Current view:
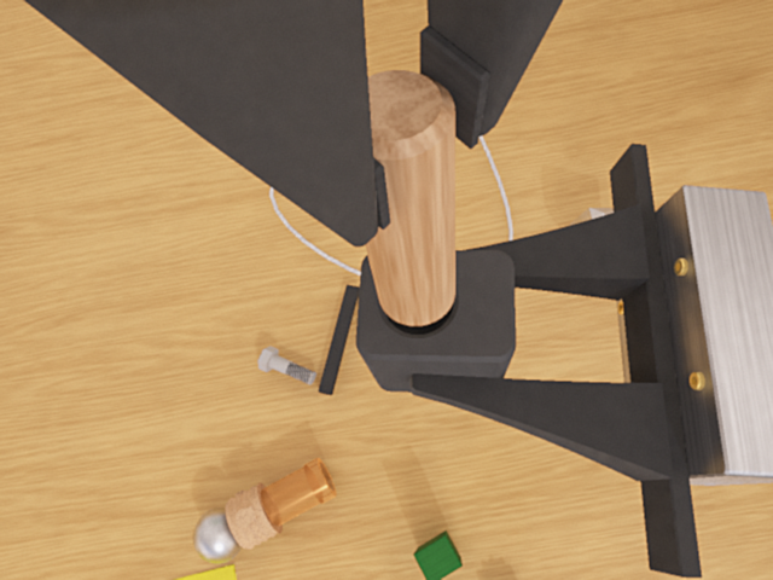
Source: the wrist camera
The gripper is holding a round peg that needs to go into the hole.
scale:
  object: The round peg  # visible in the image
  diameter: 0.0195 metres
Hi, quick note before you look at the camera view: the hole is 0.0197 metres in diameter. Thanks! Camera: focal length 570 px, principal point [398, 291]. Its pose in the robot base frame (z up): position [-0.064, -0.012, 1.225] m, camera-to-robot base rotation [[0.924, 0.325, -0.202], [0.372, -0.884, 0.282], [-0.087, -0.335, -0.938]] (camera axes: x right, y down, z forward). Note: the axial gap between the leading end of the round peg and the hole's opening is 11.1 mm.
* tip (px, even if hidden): [417, 294]
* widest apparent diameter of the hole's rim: 71 px
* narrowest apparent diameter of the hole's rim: 67 px
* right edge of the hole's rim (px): [453, 293]
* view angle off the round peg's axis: 28°
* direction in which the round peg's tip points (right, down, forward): [0.09, 0.48, 0.88]
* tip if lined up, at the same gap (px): [415, 284]
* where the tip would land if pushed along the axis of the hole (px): [419, 308]
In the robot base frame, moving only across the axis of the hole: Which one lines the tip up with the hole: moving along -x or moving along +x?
-x
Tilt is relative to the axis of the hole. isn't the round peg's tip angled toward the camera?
yes
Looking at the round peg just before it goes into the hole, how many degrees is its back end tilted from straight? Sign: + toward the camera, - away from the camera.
-8°
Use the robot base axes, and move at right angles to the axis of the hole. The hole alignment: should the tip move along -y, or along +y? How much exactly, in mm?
+y, 2.4 mm
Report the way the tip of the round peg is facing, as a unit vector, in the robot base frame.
[0.06, -0.14, -0.99]
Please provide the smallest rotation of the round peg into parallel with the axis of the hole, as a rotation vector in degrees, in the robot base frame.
[7, 3, 0]
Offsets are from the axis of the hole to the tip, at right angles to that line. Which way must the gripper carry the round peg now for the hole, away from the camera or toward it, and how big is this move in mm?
Away from the camera, 2.8 mm.
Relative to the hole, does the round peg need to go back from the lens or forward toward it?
Back from the lens, 2.8 mm.
